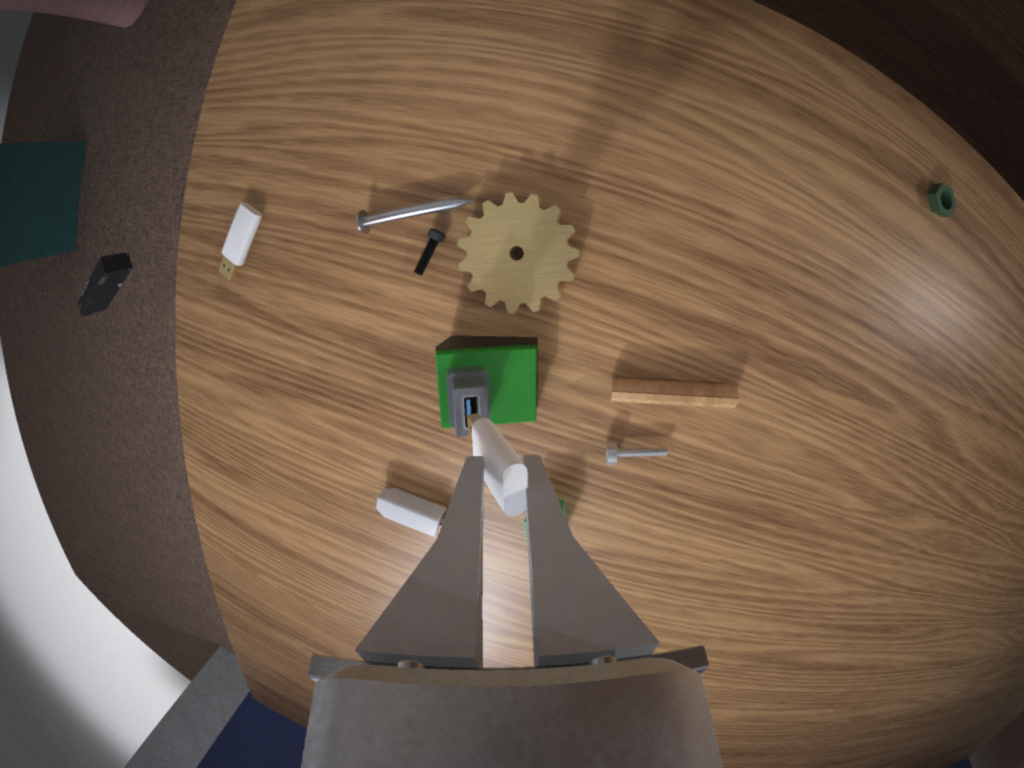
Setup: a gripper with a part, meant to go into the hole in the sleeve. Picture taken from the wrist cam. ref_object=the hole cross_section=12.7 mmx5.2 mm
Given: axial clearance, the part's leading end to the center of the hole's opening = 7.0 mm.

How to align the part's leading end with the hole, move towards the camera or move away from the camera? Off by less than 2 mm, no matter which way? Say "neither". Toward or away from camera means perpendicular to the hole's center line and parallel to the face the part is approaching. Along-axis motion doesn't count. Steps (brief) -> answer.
Tip at (473, 428), hole at (471, 412)
Gap along the axis ≈ 7.0 mm
Pushed straight in, it lands at (472, 421)
Its miss has a component of 8.8 px away from the camera
Scale that way ≈ 2.37 px/mm
Offset = 8.8 / 2.37 = 3.7 mm
Final answer: towards

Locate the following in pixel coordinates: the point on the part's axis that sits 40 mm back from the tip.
(509, 481)

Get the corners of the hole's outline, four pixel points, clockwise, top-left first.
(463, 397), (477, 396), (478, 426), (465, 427)

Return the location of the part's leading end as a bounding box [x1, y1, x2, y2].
[467, 412, 480, 443]

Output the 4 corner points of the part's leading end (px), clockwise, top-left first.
(467, 414), (478, 412), (480, 441), (468, 443)

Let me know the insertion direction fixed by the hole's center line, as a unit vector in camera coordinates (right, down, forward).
[-0.16, -0.32, 0.93]

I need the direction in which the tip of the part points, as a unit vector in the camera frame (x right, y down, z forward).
[-0.34, -0.30, 0.89]

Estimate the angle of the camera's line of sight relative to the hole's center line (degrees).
23 degrees
